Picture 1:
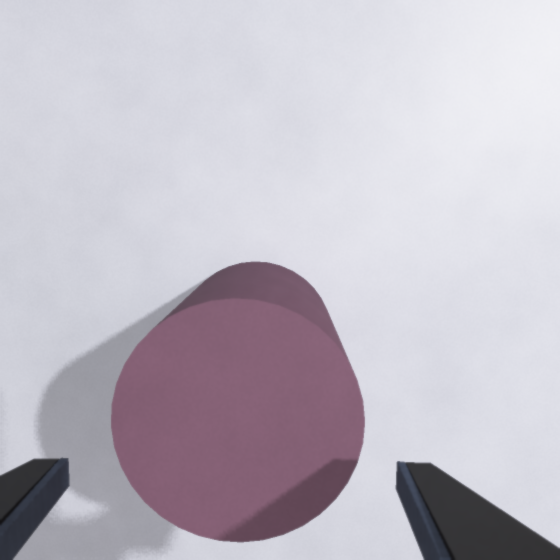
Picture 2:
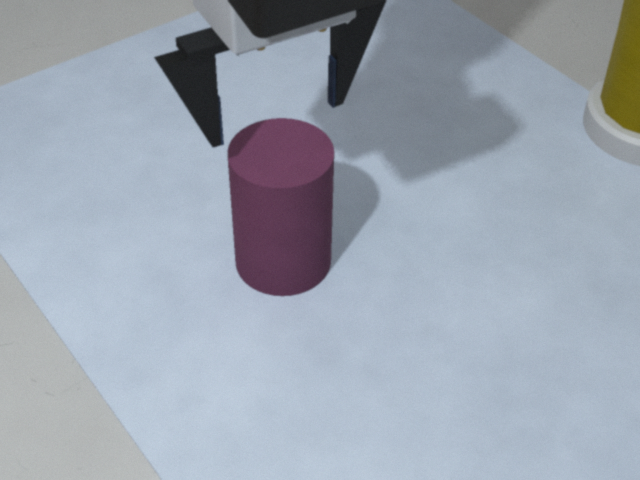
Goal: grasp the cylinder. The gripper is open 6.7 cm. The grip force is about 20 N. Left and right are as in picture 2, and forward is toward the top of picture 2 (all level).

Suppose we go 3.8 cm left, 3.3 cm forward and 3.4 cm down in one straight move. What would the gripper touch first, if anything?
Nothing
